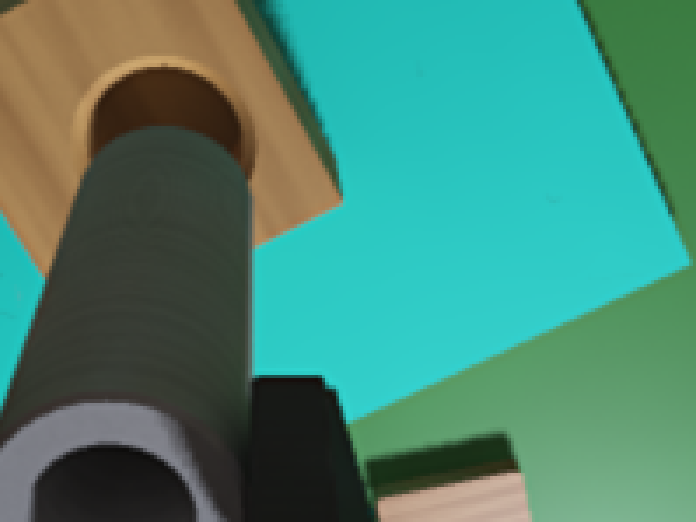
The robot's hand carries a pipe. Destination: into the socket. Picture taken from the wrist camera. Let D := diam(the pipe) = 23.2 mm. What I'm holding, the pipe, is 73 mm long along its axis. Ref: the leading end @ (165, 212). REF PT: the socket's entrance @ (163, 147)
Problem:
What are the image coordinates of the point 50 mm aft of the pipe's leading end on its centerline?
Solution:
(134, 390)
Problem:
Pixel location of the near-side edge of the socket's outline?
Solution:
(178, 70)
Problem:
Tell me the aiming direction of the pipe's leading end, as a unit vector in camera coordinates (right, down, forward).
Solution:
[0.00, -0.42, 0.91]
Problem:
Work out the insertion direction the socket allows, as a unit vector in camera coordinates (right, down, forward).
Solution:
[0.00, -0.42, 0.91]
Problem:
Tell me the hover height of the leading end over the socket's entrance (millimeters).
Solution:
29 mm
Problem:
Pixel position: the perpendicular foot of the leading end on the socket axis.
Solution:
(150, 216)
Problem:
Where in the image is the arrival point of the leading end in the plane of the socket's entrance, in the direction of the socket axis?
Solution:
(177, 143)
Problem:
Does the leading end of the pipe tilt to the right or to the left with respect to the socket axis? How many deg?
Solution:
0°
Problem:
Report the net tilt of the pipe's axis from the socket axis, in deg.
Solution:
0°
